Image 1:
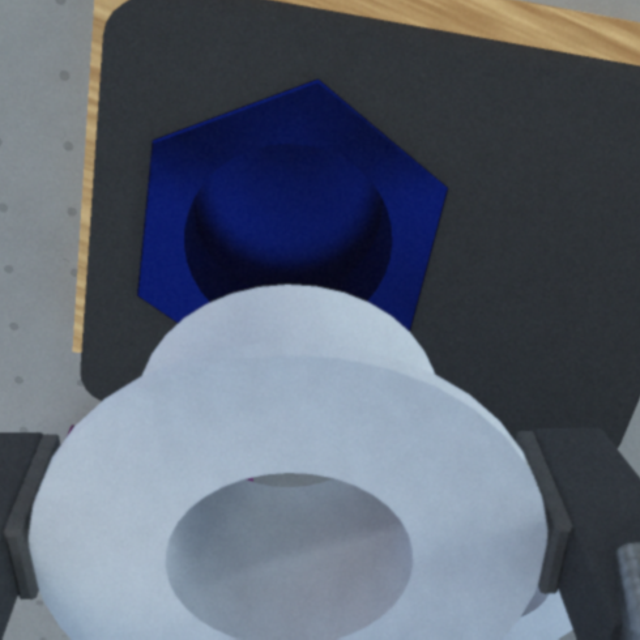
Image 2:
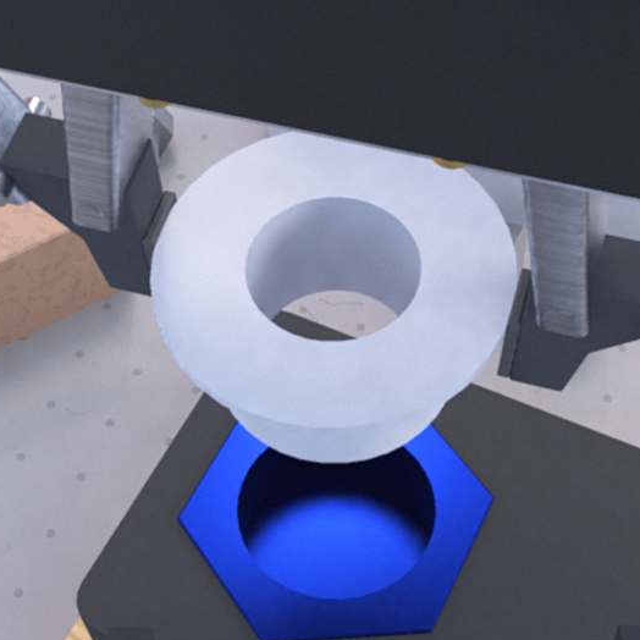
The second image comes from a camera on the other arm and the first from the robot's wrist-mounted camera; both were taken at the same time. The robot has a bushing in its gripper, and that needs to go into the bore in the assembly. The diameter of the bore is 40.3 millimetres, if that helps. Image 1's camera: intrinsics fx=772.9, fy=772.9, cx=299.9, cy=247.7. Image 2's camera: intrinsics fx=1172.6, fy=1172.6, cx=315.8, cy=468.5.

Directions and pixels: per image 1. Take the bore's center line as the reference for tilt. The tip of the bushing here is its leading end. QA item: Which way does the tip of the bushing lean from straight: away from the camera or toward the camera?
The tip leans 3° toward the camera.

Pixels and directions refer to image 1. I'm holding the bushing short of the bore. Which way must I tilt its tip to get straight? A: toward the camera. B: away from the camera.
B

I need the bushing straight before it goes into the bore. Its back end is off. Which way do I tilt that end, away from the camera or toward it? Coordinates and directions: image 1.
Toward the camera.
